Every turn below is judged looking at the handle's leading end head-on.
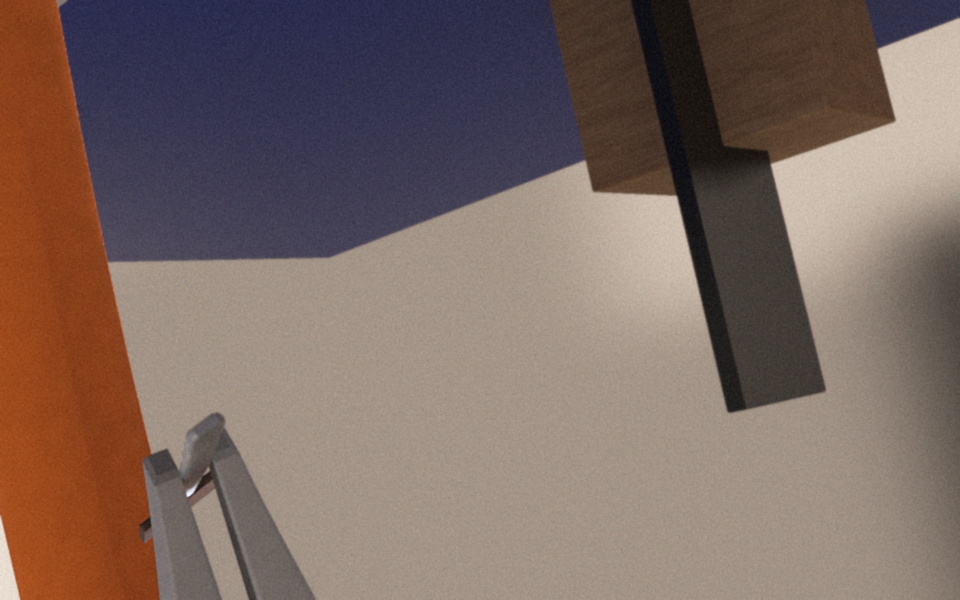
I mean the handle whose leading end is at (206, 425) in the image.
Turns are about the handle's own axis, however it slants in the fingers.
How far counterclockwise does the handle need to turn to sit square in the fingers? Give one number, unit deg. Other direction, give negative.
-16
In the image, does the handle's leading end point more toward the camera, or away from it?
Toward
